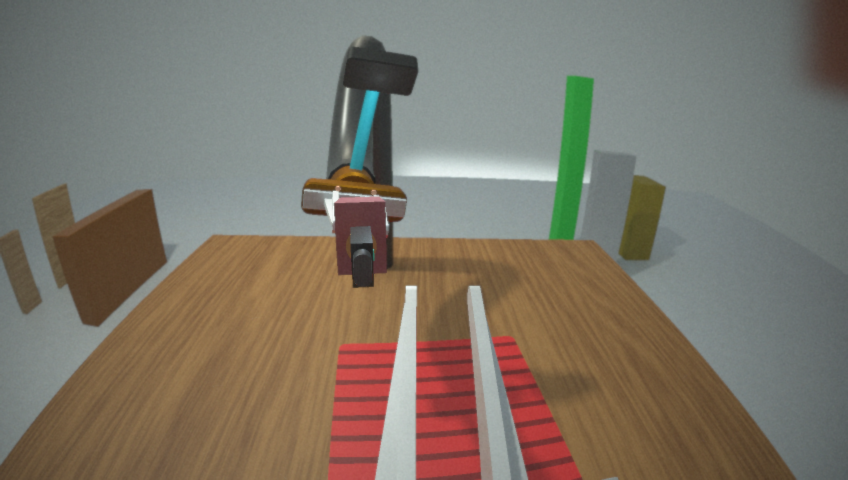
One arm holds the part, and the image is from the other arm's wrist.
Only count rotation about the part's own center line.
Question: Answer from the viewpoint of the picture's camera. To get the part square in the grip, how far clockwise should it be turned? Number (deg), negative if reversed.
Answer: 8.4
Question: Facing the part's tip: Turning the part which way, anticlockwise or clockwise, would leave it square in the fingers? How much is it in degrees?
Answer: clockwise, 8.4°
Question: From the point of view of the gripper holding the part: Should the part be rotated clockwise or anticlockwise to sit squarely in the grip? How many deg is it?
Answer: anticlockwise, 8.4°
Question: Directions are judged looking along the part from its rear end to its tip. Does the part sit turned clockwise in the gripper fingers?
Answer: yes
